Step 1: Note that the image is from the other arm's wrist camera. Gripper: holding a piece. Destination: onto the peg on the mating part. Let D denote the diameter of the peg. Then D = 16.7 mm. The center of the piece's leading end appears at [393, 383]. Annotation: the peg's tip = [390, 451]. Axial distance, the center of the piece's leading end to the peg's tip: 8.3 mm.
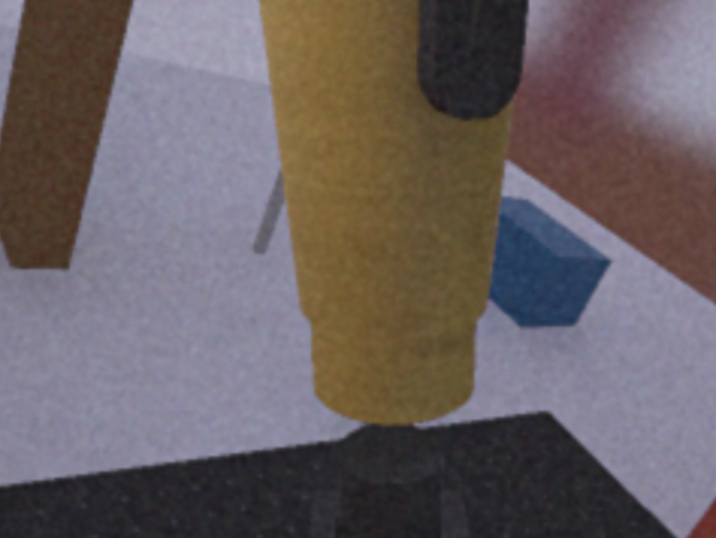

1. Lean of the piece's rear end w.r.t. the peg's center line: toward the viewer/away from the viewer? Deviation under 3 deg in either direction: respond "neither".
neither

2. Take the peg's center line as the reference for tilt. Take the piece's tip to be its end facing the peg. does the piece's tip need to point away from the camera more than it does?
yes

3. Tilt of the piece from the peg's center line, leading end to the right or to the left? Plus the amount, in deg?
Right, 1 deg

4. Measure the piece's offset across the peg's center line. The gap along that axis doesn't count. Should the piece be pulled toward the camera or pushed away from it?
pulled

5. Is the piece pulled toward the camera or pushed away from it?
pushed
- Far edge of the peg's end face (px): [391, 422]
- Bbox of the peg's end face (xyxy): [337, 422, 443, 484]
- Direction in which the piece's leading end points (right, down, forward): [0.00, 0.94, 0.33]
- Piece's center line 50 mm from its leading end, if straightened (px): [401, 66]
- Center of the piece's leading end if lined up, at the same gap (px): [391, 405]
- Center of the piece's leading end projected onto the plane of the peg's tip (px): [392, 427]
